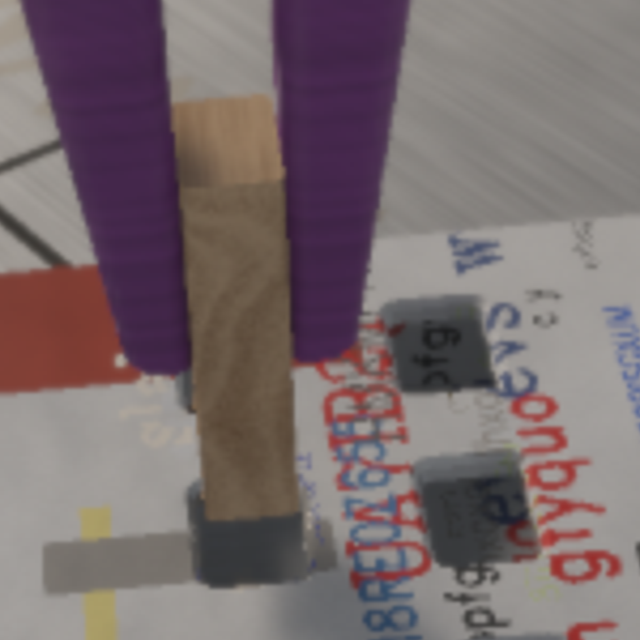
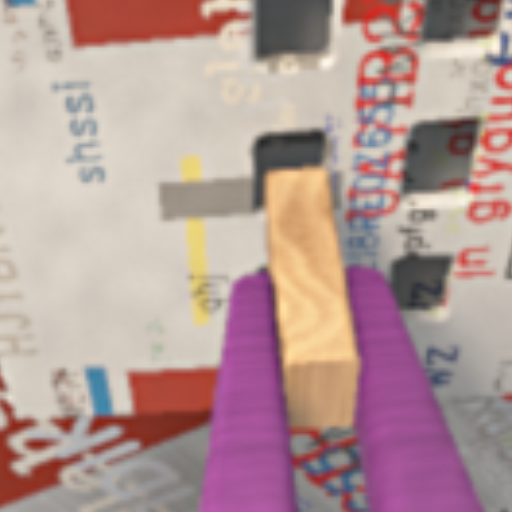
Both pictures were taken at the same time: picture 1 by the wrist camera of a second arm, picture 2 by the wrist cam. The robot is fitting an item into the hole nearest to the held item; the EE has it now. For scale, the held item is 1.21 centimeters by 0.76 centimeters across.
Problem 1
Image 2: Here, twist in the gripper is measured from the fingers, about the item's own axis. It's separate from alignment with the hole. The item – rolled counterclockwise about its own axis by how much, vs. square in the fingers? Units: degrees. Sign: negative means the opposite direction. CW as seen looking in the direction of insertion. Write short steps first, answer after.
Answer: Across its tip, its midline runs from (265, 209) to (325, 204)
Square in the fingers, that would run from (265, 209) to (325, 204)
So it's rolled about 0°
So: 0
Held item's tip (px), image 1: (247, 471)
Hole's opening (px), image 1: (250, 527)
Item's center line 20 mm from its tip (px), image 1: (233, 260)
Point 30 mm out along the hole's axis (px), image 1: (230, 213)
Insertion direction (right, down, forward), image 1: [0.06, 0.68, 0.73]
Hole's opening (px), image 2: (291, 176)
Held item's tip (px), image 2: (295, 206)
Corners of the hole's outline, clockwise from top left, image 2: (256, 137), (328, 132), (323, 211), (257, 216)
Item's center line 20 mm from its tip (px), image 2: (311, 325)
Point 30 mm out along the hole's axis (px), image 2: (314, 352)
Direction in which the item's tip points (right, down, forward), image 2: [0.02, -0.78, 0.63]
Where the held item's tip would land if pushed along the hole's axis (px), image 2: (291, 176)
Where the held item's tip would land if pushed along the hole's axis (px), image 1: (250, 527)
